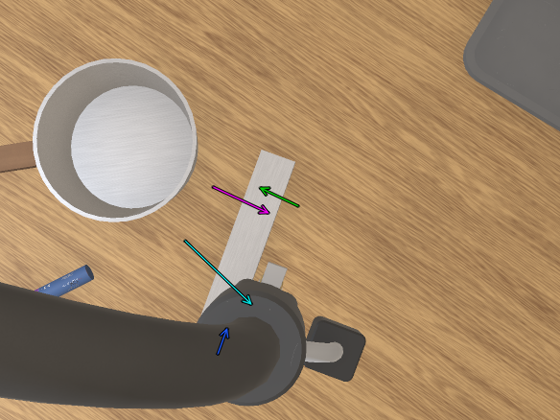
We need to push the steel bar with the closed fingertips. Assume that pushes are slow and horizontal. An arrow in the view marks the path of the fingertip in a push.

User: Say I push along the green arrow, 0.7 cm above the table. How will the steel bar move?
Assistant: It slides, and turns counterclockwise by about 20° (seen from above).
